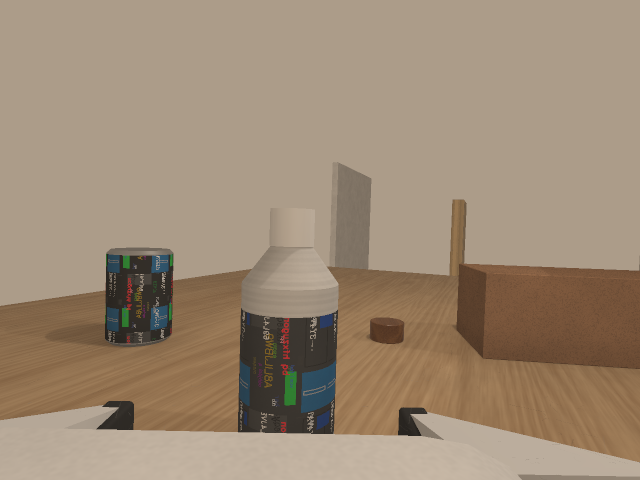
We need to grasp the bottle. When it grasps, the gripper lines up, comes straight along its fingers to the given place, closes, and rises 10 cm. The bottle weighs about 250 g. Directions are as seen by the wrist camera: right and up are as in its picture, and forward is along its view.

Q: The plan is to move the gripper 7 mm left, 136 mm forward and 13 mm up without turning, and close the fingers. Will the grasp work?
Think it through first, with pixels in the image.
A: Open fingertips: (232, 292) and (341, 295)
Their height above the table: 101 mm
Way in: clear.
The fingers overlap it by 24 mm from their tips.
Width at the pads: 57 mm
Once gripped, the pads press on it about 10° from head-on.
Weight: about 250 g
Center of mass: (288, 351)
The pads can hold that.
Answer: Yes
